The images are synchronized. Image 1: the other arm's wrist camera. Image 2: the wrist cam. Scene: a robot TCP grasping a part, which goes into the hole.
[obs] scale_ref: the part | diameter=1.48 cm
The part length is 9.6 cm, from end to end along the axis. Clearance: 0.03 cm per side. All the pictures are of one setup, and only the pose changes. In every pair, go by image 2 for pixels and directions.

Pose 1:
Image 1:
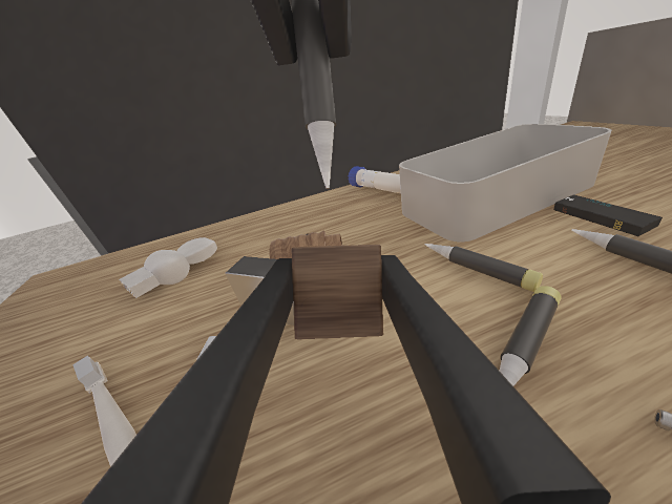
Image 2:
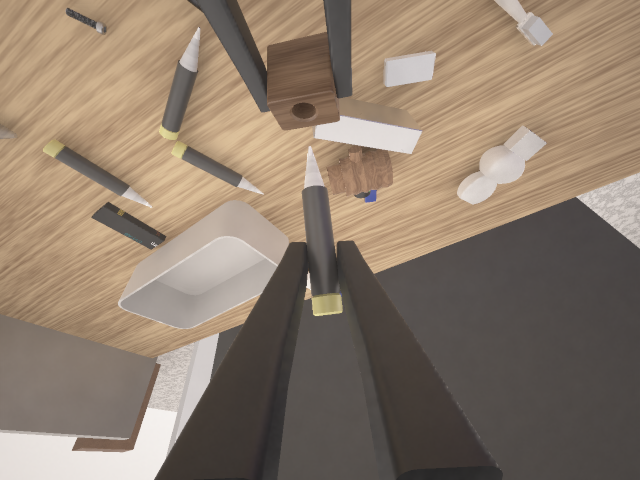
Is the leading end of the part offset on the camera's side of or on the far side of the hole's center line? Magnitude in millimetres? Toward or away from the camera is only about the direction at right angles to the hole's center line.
camera's side, 6.3 mm
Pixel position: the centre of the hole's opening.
(304, 112)
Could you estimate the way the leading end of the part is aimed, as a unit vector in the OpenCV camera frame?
[-0.11, -0.95, 0.28]
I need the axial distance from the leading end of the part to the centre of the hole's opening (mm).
27.9 mm

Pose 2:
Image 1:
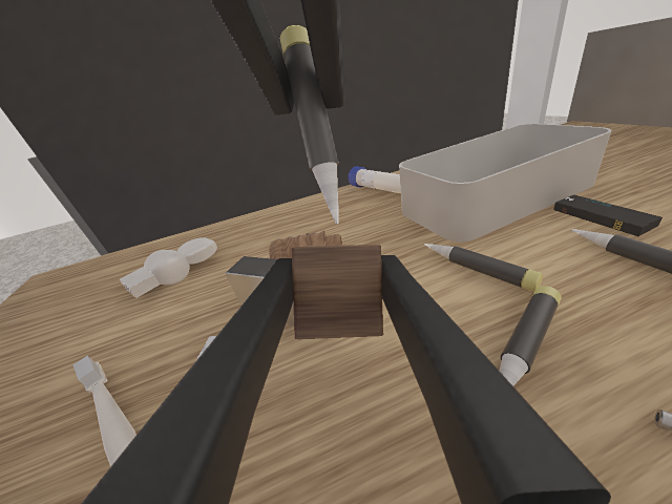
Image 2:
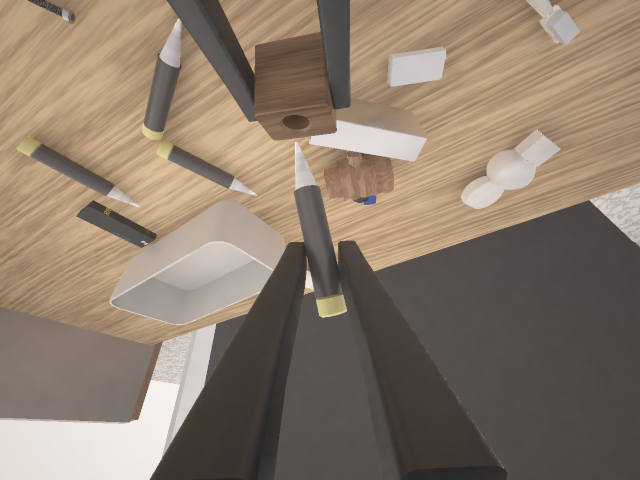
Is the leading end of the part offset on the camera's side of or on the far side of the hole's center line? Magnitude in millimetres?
0.0 mm
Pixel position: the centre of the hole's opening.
(296, 124)
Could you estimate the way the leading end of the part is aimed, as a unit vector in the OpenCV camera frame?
[-0.22, -0.96, 0.17]
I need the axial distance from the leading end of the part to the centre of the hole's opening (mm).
10.9 mm

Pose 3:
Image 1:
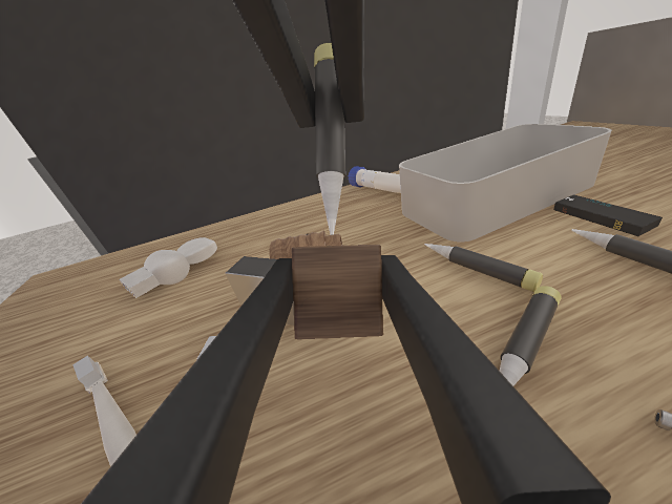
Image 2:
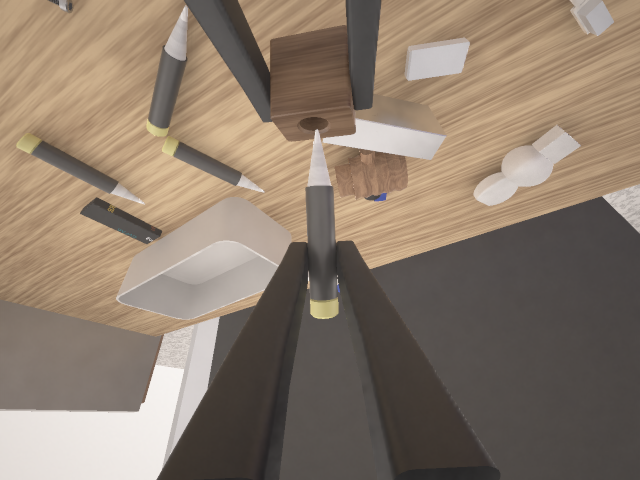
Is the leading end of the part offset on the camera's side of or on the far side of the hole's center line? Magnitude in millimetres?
camera's side, 6.1 mm
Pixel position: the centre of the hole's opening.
(314, 126)
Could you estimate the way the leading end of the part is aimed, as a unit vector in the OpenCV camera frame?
[-0.04, -1.00, -0.04]
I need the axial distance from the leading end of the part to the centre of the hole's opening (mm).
5.4 mm
